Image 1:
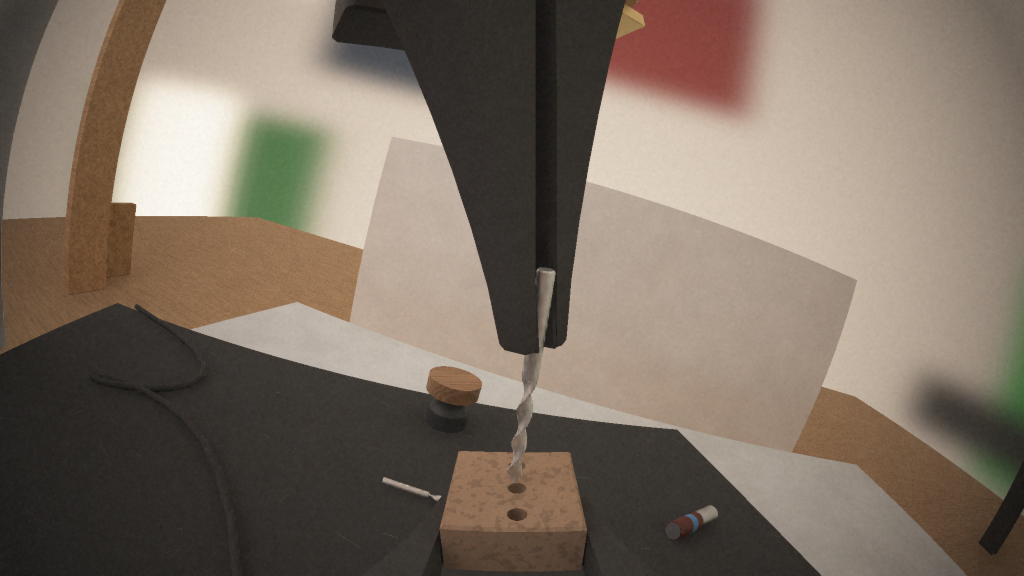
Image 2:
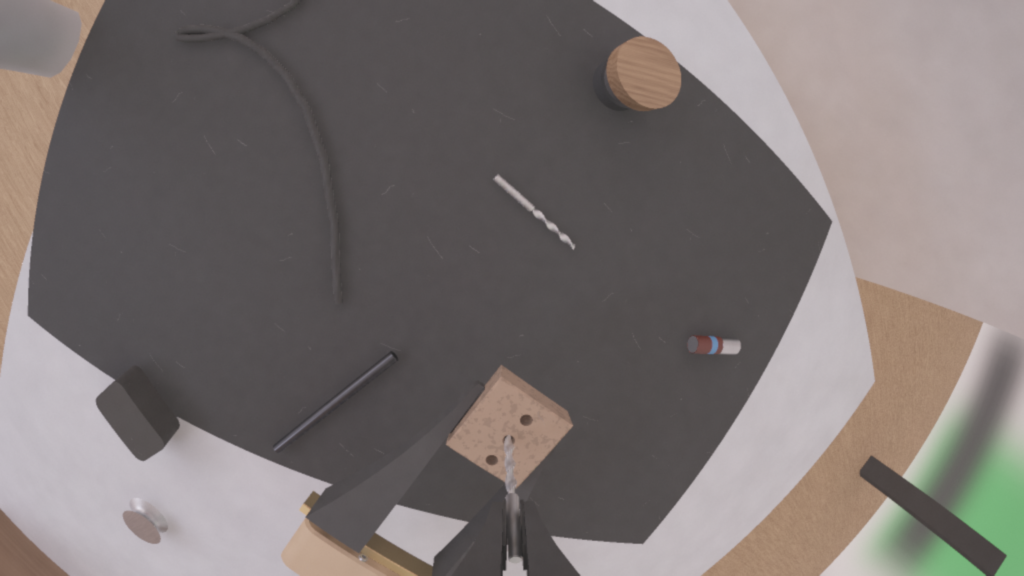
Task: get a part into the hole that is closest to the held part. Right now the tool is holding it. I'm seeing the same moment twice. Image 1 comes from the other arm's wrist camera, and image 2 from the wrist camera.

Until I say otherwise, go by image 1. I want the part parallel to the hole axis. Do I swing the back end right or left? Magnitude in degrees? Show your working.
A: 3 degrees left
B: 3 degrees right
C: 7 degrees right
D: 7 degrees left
Leading end at x=512, y=479
50 mm back along its center line: x=537, y=332
If it were straight, that would be at x=514, y=323
The difference has a component of 22.4 px right
At about 3.86 px/mm, that's 22.4 / 3.86 = 5.8 mm
Its back end leans asin(5.8 / 50) = 7° that way, so its leading end points left
Answer: D

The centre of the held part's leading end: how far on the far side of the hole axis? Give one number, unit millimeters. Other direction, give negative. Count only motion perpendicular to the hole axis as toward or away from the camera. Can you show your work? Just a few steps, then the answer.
Image 1: leading end at x=512, y=479, hole at x=517, y=488
Image 2: leading end at x=508, y=438, hole at x=508, y=440
Let g be the gap along the axis, d the offset away from image 1's camera, and s the offset to the right in image 1
s ≈ -1.3 mm
In image 1 it looks 2.9 mm out along the axis: 0.8 g + 0.61 d = 2.9
In image 2 it looks -0.9 mm out along the axis: 0.46 g - 0.69 d + 0.55 s = -0.9
Solving: g = 2.3 mm, d = 1.8 mm
Answer: +1.8

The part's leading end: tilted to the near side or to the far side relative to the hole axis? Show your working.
If it were straight, the part would be seen about 54° from end-on
It's seen about 47° from end-on
Its back end leans 54 - 47 = 7° to the near side, so its leading end points to the far side
Answer: far side
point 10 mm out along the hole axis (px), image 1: x=517, y=462
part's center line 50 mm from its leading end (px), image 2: x=513, y=523
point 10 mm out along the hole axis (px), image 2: x=509, y=451
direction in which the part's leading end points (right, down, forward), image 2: [-0.03, -0.27, 0.96]
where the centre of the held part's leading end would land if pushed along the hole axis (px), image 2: x=508, y=436
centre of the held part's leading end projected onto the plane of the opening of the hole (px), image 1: x=512, y=484
